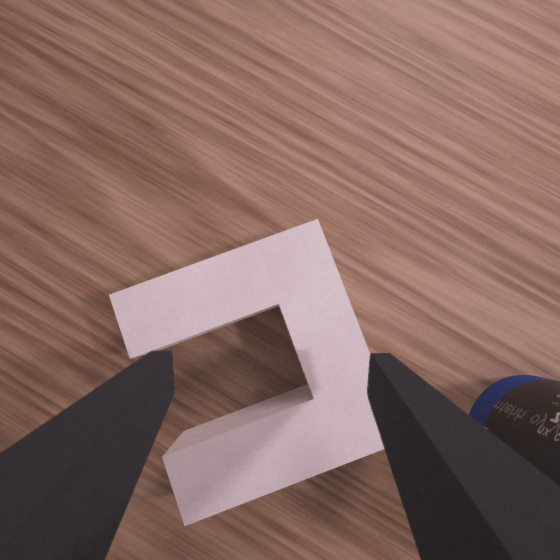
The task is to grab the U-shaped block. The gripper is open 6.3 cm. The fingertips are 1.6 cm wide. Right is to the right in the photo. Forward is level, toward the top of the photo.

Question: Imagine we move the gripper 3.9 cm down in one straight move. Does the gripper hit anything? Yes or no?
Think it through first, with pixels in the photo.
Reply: Path of the gripper's tip: (270, 372) to (273, 358)
Height above the table: 6.2 cm to 2.3 cm
After 2.8 cm, a finger hits the U-shaped block at (351, 377).
Answer: Yes
